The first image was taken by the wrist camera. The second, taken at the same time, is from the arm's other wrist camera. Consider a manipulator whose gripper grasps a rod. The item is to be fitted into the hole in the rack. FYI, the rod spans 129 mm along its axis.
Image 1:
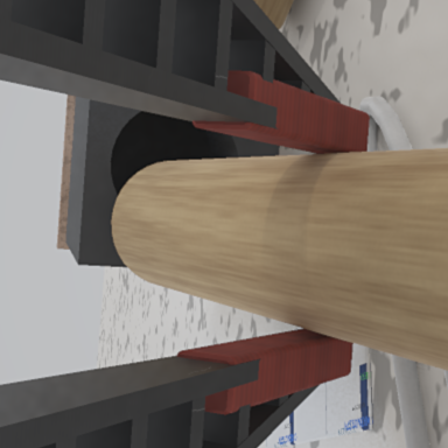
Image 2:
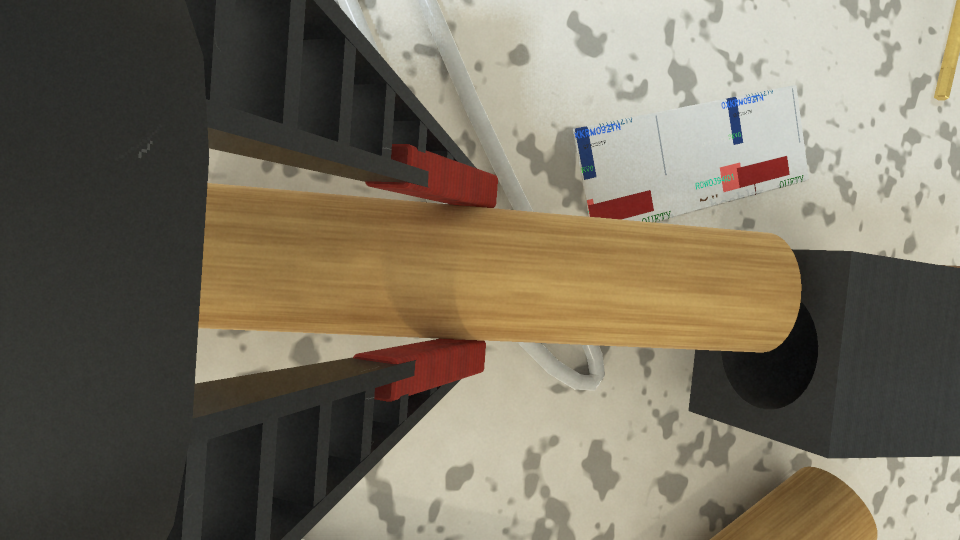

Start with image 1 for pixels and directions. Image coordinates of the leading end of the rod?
[173, 224]
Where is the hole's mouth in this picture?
[176, 166]
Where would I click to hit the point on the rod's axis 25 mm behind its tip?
[216, 229]
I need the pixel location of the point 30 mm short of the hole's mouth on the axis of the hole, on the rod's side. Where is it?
[200, 168]
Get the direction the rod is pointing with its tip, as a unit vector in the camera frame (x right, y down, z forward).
[-0.50, -0.05, 0.86]
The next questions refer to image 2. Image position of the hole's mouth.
[765, 347]
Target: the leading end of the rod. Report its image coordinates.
[760, 292]
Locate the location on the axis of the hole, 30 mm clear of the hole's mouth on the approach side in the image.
[666, 340]
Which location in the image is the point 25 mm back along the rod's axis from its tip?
[665, 285]
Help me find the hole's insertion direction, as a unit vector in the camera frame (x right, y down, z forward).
[0.90, 0.10, 0.42]
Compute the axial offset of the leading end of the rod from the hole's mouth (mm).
3.9 mm
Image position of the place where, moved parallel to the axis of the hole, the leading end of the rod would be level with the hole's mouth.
[772, 293]
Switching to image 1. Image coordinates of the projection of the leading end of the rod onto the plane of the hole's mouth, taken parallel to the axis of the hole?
[171, 223]
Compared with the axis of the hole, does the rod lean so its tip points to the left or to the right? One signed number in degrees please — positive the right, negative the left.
-11
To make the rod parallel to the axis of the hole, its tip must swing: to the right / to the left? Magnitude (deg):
Right, 11°
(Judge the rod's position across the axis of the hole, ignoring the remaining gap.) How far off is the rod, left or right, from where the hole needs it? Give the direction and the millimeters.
1.4 mm left
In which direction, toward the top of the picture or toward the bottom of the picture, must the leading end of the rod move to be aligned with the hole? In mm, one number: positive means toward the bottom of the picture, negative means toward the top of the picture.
-12.9
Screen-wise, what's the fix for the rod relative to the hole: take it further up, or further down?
Take it further up on the screen.
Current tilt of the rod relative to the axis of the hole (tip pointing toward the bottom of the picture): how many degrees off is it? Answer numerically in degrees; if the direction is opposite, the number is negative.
1
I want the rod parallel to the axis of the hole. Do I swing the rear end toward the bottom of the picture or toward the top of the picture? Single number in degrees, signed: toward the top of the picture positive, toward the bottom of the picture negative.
-1
